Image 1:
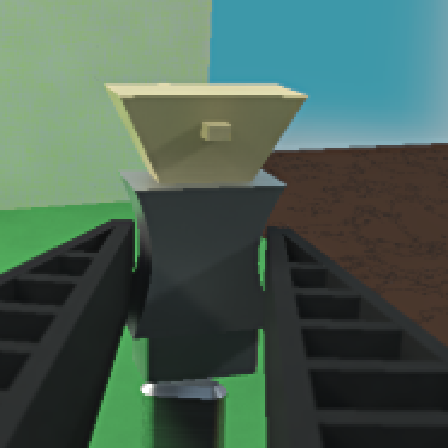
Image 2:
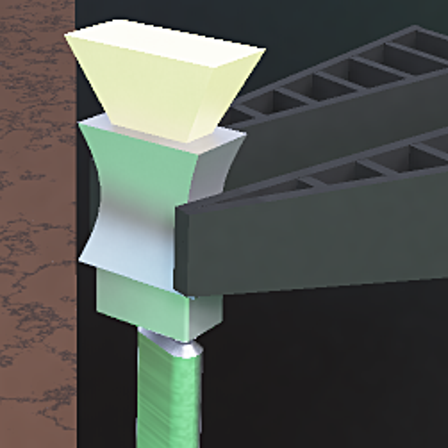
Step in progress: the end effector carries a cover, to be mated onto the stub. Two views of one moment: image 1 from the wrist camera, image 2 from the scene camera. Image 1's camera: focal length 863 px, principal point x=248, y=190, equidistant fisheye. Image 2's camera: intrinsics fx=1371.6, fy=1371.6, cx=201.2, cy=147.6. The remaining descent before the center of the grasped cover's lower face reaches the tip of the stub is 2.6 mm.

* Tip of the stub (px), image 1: x=184, y=381
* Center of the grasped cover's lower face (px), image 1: x=194, y=366
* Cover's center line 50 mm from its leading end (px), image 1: x=203, y=99
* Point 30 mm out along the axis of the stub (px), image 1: x=188, y=228
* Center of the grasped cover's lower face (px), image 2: x=158, y=316
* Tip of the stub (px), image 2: x=170, y=330
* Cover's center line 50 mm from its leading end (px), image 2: x=163, y=51
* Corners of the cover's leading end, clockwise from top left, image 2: x=94, y=311, x=133, y=290, x=223, y=321, x=186, y=344
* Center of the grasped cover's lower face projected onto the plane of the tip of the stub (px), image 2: x=158, y=329
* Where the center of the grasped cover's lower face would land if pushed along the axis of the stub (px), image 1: x=193, y=378

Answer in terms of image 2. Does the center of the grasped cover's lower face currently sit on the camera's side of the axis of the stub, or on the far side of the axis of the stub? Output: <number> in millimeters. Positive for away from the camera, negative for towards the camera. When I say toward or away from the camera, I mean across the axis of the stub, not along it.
0.6

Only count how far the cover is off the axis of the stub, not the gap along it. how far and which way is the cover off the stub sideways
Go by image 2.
2.2 mm left

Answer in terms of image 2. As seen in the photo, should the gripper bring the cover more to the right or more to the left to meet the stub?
It should bring it more to the right.

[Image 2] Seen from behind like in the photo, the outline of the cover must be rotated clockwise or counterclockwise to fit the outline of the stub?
clockwise

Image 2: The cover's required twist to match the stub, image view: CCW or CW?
CW

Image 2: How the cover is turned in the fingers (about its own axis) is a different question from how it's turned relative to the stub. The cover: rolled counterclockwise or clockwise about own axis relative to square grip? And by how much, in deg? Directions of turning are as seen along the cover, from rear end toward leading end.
Counterclockwise, 19.2°
